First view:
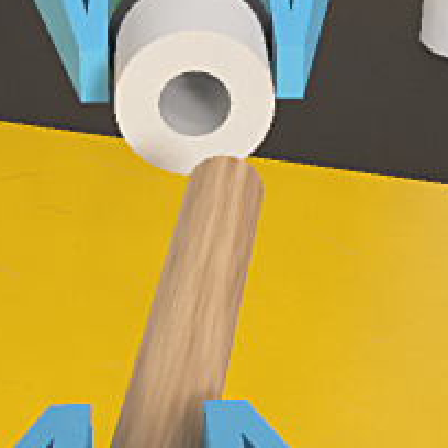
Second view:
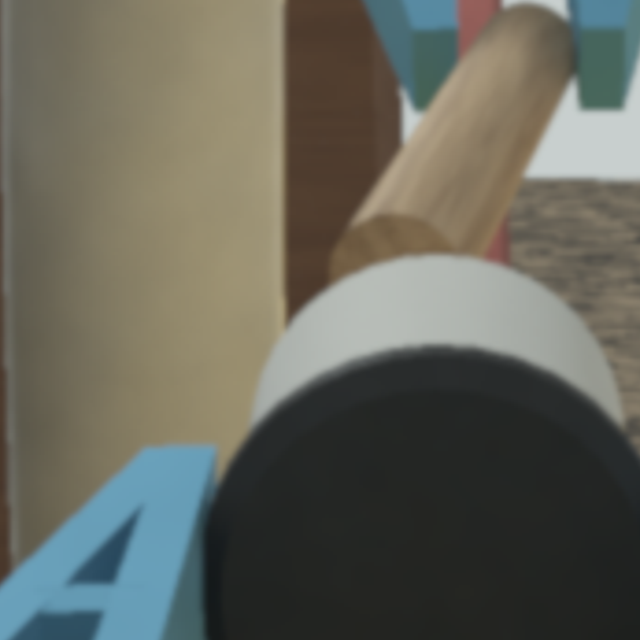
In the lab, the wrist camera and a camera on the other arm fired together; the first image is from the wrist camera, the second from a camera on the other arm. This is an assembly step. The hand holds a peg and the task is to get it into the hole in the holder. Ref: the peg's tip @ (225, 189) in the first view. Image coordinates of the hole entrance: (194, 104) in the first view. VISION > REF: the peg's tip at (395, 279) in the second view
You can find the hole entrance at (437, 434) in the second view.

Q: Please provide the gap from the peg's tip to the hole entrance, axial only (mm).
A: 28.2 mm
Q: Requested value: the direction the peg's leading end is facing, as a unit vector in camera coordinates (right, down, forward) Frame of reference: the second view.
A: [-0.14, 0.16, -0.98]
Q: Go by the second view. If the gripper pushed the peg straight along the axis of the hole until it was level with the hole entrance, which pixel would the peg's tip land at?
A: (389, 419)
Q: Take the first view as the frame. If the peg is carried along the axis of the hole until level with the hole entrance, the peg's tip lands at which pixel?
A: (215, 97)
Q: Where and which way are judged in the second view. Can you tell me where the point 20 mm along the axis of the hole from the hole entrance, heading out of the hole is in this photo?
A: (437, 329)
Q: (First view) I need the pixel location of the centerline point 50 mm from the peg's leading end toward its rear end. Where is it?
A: (168, 415)
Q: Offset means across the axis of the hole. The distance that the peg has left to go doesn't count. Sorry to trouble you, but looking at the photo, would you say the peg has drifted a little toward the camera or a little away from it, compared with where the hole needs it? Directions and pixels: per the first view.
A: toward
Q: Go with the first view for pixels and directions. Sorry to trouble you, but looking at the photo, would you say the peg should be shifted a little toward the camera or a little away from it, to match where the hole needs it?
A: away
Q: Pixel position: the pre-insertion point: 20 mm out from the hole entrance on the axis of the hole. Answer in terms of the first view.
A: (199, 167)
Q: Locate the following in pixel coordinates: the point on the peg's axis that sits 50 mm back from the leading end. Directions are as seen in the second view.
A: (497, 105)
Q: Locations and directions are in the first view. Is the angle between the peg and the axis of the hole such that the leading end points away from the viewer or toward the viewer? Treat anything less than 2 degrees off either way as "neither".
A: neither
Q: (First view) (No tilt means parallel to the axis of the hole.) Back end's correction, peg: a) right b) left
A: a
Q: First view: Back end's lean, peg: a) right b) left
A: b
